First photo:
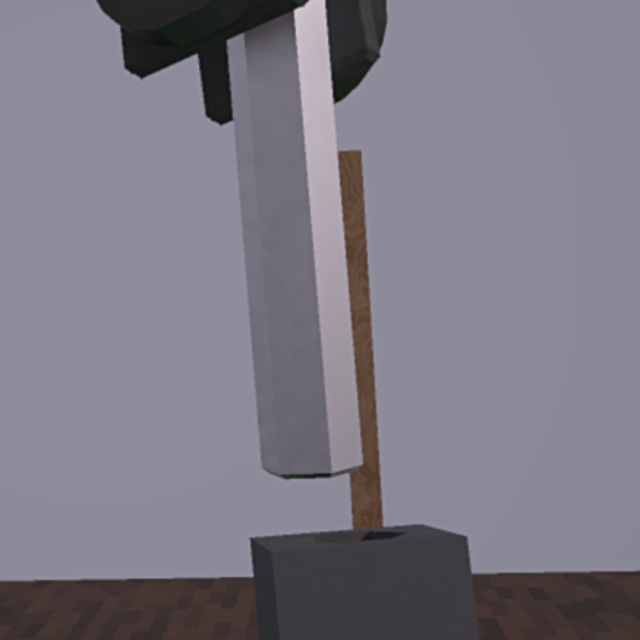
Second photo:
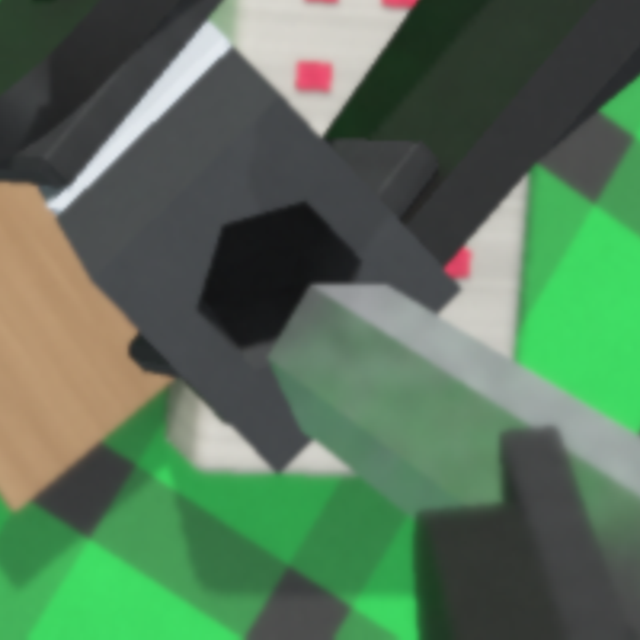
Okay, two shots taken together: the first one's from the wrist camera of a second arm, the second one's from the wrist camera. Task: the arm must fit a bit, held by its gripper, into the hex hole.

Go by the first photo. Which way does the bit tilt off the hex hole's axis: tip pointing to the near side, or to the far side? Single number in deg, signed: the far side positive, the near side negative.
7.2

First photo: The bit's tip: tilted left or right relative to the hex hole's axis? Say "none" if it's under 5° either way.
none

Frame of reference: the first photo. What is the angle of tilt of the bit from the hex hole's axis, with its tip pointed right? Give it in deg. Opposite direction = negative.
-1.1

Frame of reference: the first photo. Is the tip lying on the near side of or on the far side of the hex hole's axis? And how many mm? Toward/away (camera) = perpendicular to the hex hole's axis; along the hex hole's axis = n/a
0 mm

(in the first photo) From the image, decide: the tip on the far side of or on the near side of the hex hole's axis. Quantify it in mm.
0 mm

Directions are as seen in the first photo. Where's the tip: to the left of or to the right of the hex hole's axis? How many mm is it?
Left, 2 mm

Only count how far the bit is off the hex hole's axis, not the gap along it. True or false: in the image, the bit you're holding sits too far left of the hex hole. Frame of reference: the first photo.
True

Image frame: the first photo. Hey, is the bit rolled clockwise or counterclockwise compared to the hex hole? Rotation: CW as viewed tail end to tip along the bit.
Clockwise
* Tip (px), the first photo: (312, 472)
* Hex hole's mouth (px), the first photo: (351, 537)
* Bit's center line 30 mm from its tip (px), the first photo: (276, 39)
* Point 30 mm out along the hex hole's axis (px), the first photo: (307, 112)
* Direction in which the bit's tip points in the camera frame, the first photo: [0.08, 1.00, -0.01]
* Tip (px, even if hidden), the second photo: (340, 354)
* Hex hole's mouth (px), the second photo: (279, 285)
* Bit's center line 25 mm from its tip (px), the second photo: (604, 536)
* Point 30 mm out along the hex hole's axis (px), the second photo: (500, 566)
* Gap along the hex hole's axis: 5 mm
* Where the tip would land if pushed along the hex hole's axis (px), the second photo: (313, 319)
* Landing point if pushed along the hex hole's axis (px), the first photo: (318, 539)

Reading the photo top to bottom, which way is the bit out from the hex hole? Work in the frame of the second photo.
Toward the bottom

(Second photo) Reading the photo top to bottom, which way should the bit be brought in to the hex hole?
Toward the top
